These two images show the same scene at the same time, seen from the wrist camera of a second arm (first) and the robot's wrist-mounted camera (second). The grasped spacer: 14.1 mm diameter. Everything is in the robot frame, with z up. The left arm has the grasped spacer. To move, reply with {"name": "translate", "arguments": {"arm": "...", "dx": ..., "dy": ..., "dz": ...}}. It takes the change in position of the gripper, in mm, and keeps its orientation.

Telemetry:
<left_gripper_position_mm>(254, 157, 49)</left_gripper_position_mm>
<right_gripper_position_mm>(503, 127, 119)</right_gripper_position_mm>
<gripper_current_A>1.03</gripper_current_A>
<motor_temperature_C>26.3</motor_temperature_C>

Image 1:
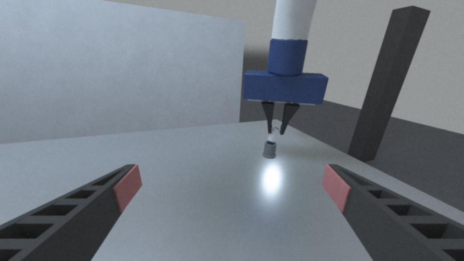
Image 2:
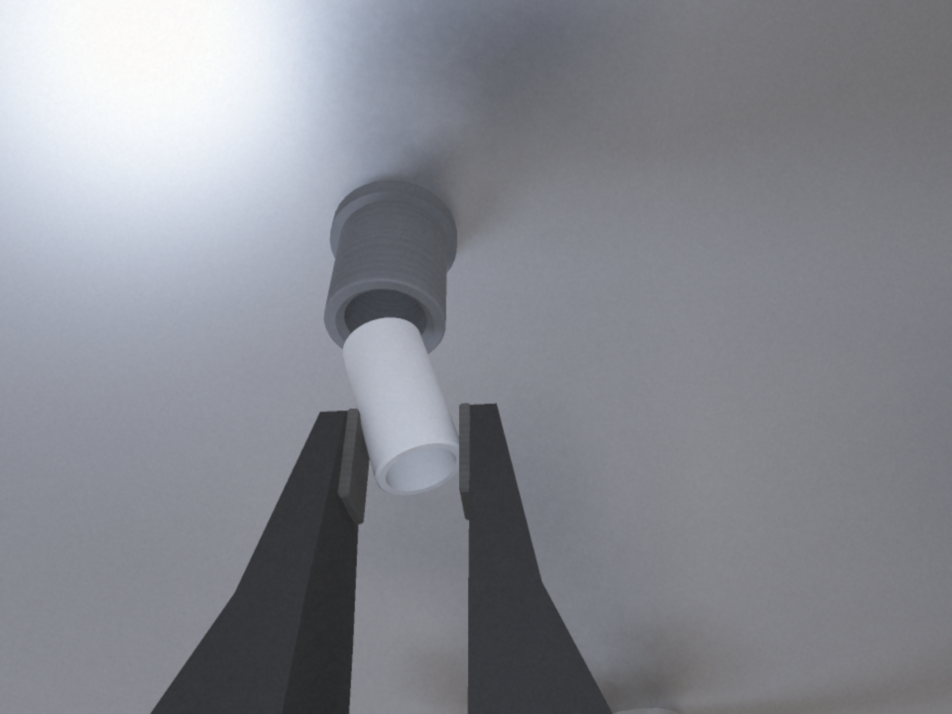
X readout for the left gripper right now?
254

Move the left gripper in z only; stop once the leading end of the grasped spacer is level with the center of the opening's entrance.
{"name": "translate", "arguments": {"arm": "left", "dx": 0, "dy": 0, "dz": -6}}
